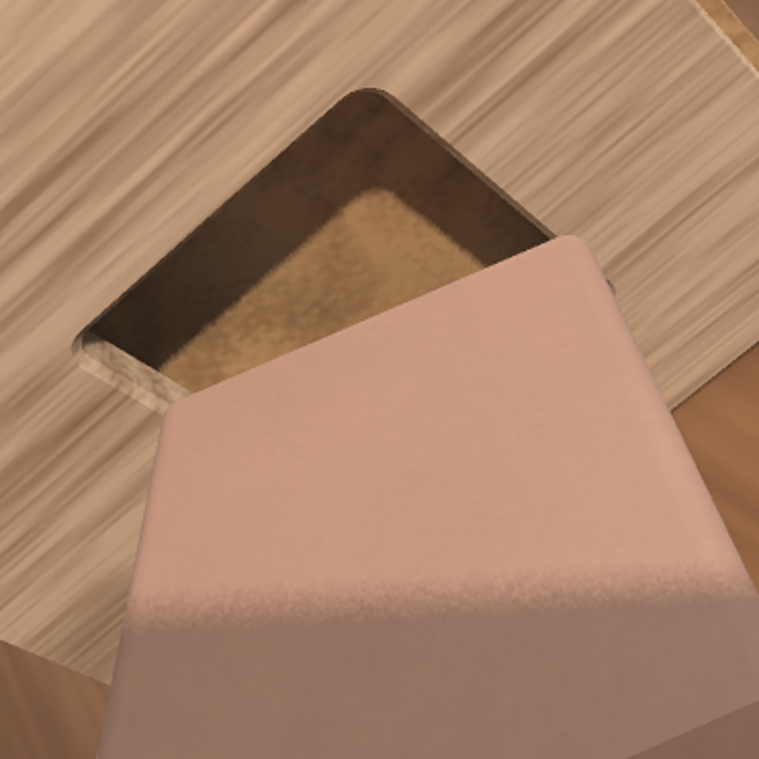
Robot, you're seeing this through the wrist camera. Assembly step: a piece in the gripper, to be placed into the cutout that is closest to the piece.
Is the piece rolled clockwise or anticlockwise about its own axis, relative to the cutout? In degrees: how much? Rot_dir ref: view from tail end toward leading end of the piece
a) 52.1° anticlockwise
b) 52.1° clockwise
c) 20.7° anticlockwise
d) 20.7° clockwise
d
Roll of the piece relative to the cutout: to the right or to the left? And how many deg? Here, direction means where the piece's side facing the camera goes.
Right, 20.7°
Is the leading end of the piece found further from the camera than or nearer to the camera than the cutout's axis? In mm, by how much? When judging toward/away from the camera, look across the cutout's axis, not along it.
Further, 1.1 mm
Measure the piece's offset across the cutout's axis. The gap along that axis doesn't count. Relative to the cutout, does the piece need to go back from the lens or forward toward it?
Forward toward the lens, 1.1 mm.
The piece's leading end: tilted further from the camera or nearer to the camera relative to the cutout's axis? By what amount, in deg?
Further, 14.9°
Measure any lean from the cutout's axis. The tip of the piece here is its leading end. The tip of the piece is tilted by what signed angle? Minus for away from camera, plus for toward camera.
-14.9°
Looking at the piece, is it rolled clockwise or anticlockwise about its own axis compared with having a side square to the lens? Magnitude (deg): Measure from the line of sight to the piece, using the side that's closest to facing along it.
Anticlockwise, 13.9°
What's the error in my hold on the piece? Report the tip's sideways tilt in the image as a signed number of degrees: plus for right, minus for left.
3.9°
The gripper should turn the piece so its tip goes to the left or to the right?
So the tip goes to the left.
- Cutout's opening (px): (358, 323)
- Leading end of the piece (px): (457, 497)
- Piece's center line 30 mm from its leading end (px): (498, 726)
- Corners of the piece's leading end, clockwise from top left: (152, 411), (581, 226), (726, 573), (345, 740)
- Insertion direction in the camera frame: [-0.27, -0.53, 0.80]
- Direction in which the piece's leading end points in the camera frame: [-0.16, -0.32, 0.93]
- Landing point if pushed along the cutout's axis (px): (404, 318)
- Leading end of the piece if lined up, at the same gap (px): (404, 505)
